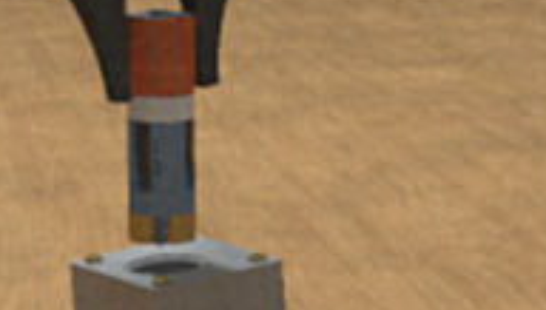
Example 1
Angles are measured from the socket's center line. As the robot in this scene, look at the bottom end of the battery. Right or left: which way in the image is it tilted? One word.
left
